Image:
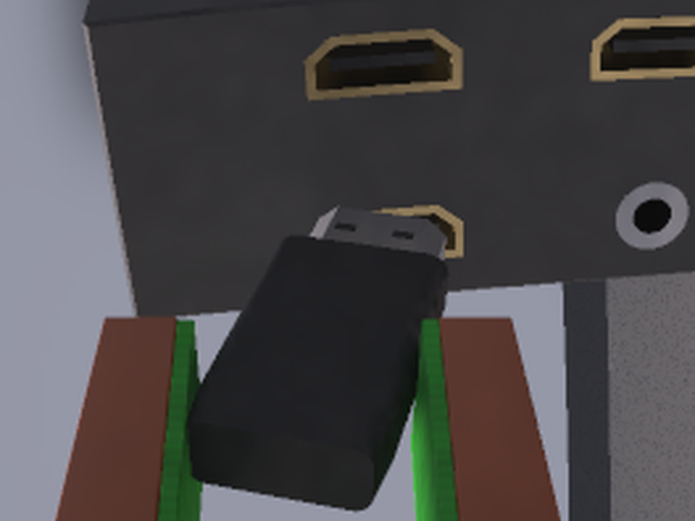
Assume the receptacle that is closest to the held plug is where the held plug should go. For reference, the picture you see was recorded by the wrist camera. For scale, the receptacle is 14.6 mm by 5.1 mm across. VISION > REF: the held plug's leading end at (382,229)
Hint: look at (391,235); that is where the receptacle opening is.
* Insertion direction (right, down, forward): [-0.06, -0.62, 0.78]
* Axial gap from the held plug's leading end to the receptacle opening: 5.9 mm
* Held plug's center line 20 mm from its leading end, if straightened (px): (404,335)
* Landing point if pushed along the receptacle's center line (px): (377,202)
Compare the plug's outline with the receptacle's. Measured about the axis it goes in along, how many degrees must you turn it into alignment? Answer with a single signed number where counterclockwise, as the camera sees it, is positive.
+3.9 degrees
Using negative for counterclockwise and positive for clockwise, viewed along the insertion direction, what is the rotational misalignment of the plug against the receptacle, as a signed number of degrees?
+3.9°
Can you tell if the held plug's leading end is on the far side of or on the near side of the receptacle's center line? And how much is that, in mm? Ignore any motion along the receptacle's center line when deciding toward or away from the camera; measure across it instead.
4.6 mm to the near side
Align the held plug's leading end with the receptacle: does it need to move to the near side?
No
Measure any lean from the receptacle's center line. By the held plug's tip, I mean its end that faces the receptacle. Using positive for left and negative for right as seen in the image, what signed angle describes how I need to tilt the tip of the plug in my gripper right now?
18.4°
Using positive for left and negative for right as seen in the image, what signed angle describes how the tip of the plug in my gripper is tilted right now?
-18.4°
